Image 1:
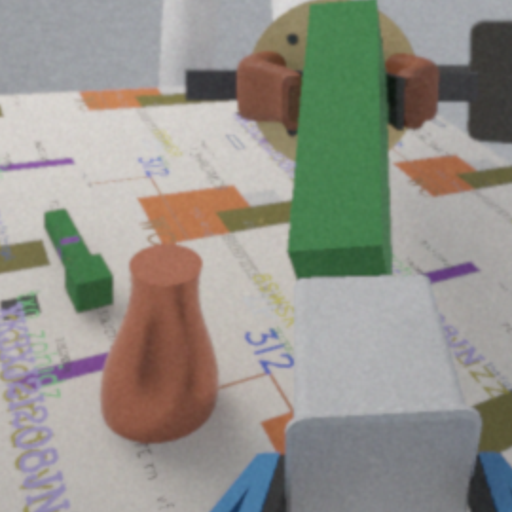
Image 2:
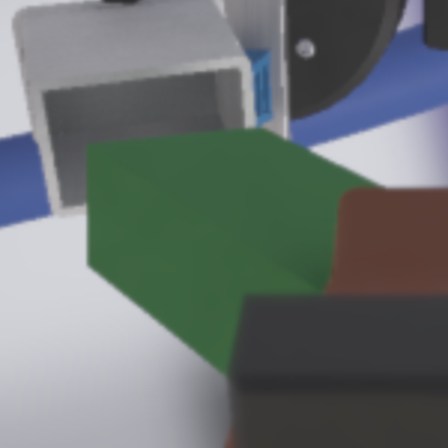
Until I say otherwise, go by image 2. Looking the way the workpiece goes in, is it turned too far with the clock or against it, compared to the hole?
With it
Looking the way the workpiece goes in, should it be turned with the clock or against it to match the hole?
Against it
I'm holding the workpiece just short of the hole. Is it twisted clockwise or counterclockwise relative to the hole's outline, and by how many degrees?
Clockwise, 10 degrees.
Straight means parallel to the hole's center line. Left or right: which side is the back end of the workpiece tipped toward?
Right
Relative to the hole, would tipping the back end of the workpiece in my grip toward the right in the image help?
No
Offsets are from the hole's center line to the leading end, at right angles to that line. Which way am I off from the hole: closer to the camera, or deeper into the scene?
Deeper into the scene.
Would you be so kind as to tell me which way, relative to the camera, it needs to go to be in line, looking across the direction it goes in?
Toward the camera
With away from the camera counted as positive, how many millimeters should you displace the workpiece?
-1.9 mm
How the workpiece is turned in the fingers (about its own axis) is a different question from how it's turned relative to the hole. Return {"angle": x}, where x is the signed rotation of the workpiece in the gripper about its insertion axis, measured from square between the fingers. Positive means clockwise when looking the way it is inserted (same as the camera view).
{"angle": 11}
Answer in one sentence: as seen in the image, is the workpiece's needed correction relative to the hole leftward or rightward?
Its needed correction is leftward.
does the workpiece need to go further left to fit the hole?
yes
